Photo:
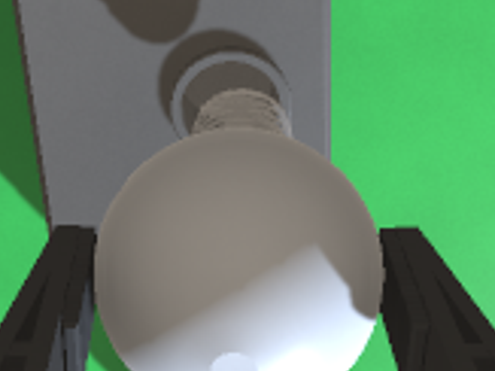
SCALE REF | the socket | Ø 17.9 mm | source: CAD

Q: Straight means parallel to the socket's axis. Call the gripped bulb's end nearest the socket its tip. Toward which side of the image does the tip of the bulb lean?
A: Right
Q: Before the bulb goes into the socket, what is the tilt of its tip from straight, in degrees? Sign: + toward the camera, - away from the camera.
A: +5°
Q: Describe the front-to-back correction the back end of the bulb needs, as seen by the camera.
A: Leaning toward the camera
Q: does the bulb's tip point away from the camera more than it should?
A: no
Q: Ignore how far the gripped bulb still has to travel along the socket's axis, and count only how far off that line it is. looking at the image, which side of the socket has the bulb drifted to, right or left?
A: right
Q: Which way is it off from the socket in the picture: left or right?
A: Right
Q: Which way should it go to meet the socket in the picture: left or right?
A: Left
